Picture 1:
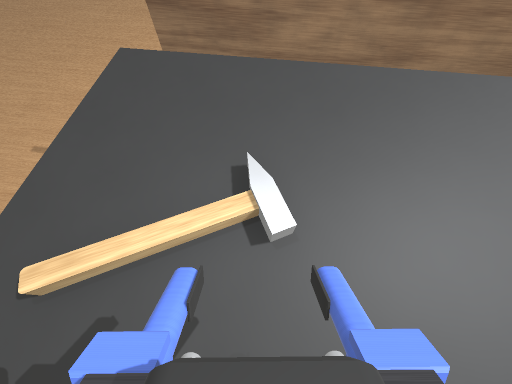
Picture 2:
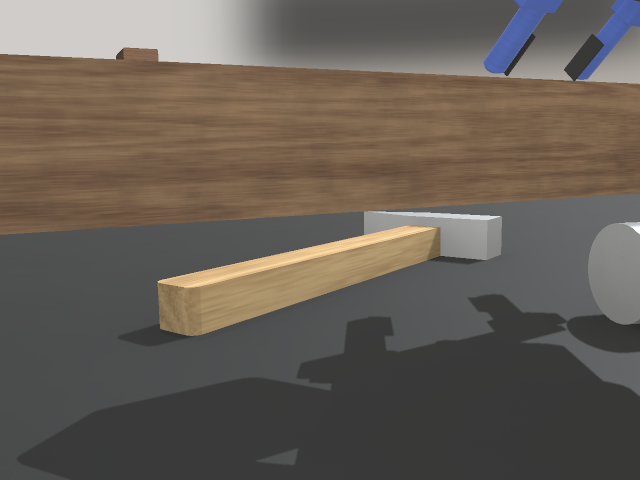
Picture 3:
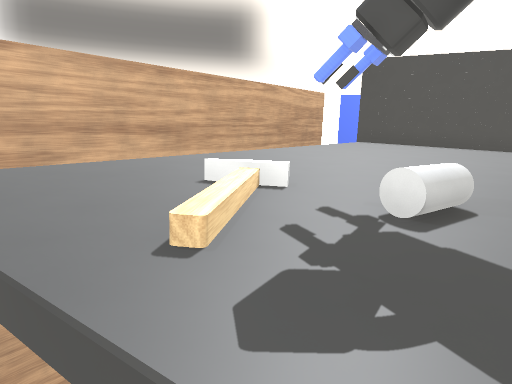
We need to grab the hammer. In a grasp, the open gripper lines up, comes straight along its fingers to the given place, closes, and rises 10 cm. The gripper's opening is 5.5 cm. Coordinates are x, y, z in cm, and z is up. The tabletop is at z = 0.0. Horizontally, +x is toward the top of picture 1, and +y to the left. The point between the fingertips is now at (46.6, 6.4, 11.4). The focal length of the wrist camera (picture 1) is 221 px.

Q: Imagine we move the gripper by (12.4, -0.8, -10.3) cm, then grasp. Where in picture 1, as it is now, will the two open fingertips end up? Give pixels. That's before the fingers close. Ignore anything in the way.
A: (239, 176) and (285, 176)

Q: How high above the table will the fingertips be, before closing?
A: 1.1 cm

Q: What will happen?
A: It's held firmly, and lifts cleanly.

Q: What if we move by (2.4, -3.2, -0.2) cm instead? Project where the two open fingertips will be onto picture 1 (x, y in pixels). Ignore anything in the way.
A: (265, 229) and (360, 228)

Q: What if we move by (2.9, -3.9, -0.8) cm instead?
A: (276, 224) and (366, 224)
